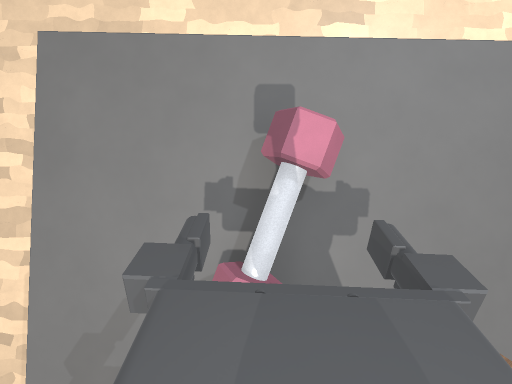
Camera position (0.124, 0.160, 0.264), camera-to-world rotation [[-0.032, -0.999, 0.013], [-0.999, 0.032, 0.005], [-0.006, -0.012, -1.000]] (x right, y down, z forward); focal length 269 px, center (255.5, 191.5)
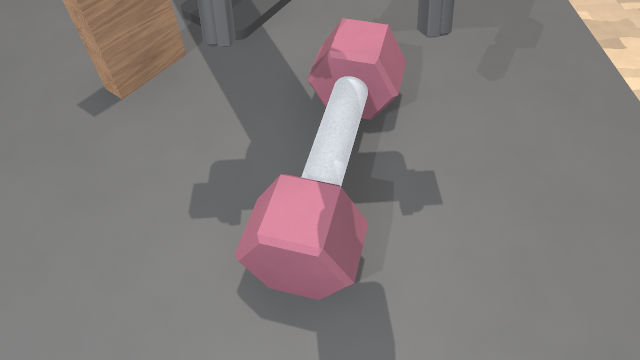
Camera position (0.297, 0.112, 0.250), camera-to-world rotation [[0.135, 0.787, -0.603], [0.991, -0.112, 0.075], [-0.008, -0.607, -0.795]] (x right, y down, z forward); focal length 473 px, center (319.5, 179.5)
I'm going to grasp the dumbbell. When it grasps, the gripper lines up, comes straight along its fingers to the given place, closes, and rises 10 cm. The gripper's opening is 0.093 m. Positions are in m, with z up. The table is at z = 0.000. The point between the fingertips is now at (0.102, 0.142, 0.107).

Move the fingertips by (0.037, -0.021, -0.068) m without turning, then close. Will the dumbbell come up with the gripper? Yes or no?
No
